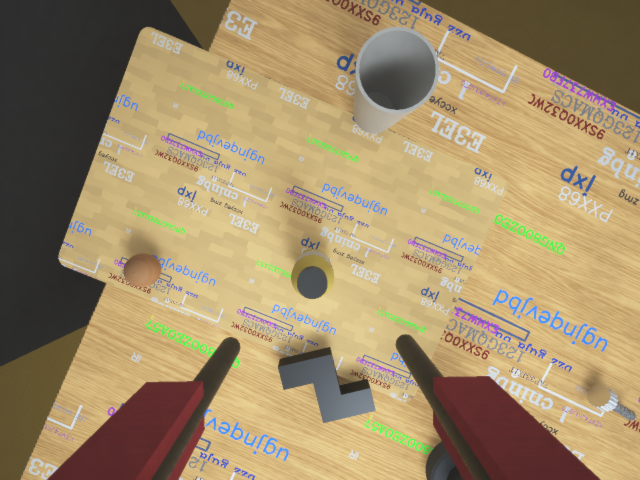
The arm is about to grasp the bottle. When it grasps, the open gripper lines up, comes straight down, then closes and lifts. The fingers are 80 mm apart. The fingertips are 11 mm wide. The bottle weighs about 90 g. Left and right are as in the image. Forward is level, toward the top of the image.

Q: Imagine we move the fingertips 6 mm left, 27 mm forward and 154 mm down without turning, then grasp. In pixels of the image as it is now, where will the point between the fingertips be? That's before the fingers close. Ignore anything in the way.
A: (311, 257)

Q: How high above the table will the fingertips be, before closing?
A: 79 mm

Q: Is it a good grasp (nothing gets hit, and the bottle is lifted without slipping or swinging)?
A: No
